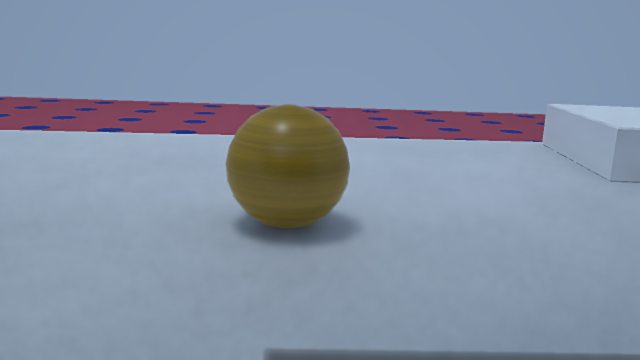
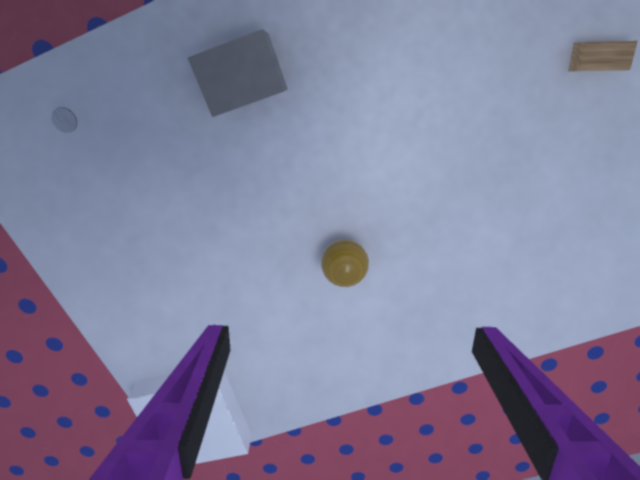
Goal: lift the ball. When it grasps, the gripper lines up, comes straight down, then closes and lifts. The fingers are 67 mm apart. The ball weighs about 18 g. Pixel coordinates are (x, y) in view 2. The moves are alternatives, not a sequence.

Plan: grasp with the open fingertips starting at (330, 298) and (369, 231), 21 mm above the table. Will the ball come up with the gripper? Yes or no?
Yes

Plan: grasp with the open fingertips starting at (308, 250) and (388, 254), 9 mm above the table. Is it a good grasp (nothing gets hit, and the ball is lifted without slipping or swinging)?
Yes.

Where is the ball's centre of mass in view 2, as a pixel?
(344, 263)

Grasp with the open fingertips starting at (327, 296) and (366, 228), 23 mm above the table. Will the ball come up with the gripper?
Yes
